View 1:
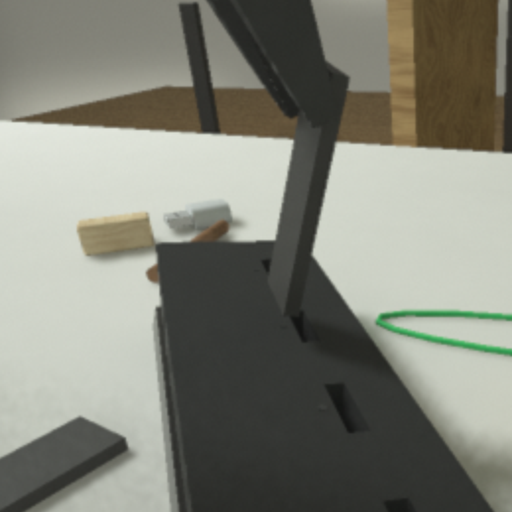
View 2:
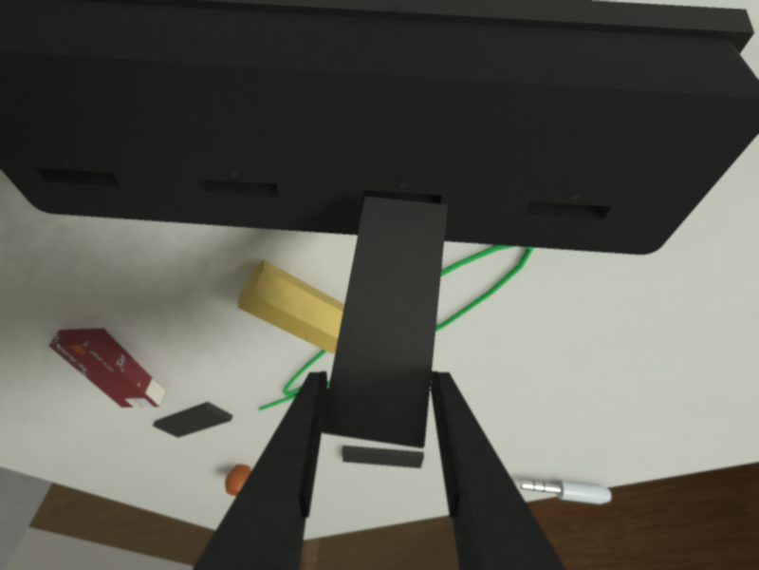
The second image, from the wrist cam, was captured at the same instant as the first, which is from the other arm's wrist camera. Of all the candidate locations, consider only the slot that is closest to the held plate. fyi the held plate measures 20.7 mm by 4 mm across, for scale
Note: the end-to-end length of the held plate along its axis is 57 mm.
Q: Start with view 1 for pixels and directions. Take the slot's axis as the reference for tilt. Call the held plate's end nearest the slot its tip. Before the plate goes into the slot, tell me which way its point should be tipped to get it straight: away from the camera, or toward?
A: Toward

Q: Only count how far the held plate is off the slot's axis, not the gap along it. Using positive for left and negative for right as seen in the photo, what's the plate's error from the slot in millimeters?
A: +5.5 mm

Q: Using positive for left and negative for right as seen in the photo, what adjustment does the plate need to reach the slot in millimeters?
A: -5.5 mm

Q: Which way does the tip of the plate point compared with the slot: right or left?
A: Left

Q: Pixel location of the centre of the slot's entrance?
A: (302, 325)

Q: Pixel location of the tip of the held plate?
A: (282, 298)

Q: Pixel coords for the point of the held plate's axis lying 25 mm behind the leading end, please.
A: (300, 206)

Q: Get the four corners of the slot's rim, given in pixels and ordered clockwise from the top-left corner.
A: (285, 310), (303, 309), (320, 341), (302, 342)

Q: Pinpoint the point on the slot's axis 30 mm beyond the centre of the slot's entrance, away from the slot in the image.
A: (304, 213)

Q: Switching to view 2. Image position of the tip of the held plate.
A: (405, 204)

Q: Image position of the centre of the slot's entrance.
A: (401, 199)

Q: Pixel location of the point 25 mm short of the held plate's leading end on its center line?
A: (393, 293)

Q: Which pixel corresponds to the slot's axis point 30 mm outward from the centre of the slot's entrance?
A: (396, 290)

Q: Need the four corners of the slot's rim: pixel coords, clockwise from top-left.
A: (362, 189), (442, 195), (440, 208), (362, 203)

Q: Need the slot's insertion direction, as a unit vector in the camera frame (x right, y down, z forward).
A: [0.07, -0.82, 0.57]

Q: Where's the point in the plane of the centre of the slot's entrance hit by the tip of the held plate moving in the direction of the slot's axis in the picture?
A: (407, 184)

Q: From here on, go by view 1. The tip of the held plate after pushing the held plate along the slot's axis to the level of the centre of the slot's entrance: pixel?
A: (282, 324)

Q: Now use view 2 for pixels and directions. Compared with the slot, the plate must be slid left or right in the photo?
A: Left
